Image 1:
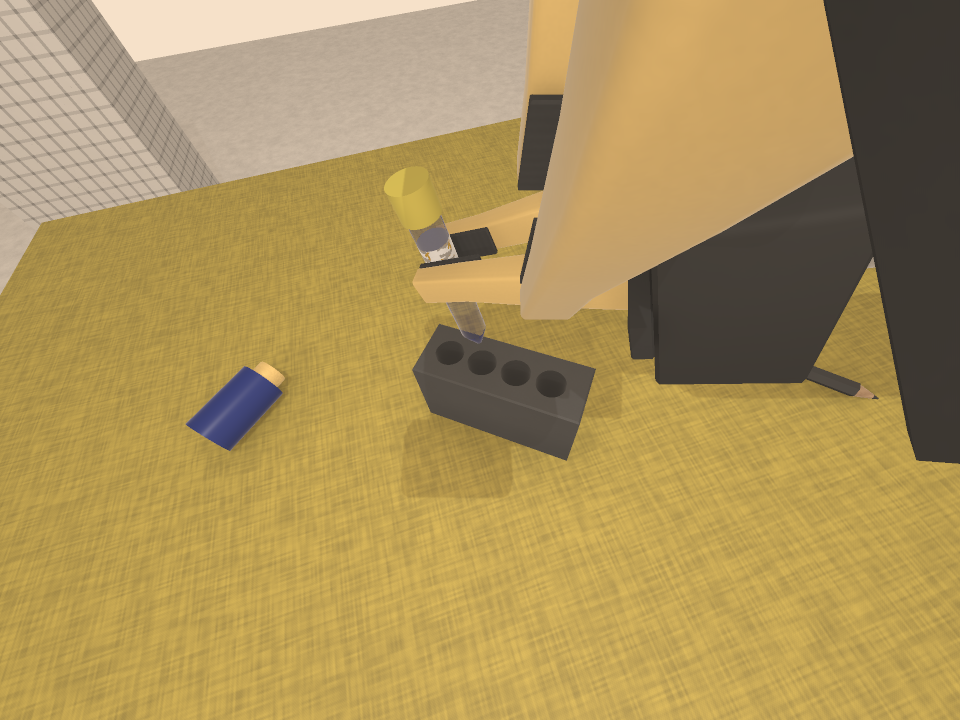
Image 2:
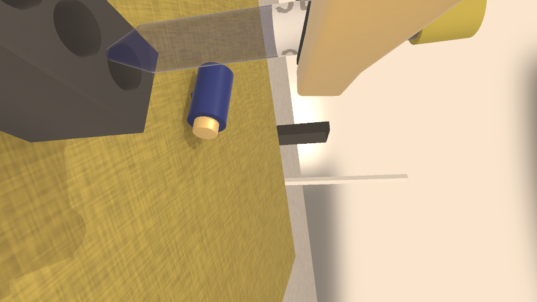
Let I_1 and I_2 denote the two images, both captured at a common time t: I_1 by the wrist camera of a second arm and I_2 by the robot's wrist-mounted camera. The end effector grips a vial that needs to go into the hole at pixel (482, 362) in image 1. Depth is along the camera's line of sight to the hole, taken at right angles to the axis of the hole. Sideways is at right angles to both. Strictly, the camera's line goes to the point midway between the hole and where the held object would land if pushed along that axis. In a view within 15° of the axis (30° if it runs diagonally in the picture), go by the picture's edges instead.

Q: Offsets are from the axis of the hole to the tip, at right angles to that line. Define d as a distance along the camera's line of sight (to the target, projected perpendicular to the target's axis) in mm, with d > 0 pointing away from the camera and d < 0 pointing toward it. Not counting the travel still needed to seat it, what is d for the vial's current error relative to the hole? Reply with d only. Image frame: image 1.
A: 8.3
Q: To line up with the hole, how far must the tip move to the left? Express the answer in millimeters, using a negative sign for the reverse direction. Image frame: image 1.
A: -0.1
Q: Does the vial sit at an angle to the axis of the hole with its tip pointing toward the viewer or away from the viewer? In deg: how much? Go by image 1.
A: Away, 1°
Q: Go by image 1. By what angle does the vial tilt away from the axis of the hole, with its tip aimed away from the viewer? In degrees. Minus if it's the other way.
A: 1
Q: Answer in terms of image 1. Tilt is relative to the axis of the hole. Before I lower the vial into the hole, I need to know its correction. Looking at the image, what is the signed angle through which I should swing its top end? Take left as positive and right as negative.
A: -10°
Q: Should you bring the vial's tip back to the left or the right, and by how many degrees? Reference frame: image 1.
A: The left, 10°
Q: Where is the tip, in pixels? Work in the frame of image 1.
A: [479, 341]
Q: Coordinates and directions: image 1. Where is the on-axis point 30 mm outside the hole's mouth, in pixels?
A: [477, 328]
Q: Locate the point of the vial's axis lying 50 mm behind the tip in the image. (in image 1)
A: [449, 276]
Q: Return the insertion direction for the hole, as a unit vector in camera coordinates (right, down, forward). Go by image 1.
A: [0.06, 0.54, 0.84]
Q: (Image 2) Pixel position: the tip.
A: [109, 54]
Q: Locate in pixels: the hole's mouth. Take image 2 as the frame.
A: [79, 28]
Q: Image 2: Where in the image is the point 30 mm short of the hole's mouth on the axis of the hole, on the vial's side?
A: [171, 9]
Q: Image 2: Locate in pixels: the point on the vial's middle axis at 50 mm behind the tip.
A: [286, 29]
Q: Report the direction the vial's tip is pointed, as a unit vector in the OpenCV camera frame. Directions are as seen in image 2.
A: [-0.99, 0.09, 0.12]
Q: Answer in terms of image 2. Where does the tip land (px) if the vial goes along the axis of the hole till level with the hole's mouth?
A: [84, 58]
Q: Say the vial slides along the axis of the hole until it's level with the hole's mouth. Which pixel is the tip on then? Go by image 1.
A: [480, 350]
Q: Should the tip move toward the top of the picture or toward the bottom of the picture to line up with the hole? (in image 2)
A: Up
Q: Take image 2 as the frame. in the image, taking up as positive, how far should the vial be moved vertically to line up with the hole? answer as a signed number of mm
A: +8.0 mm
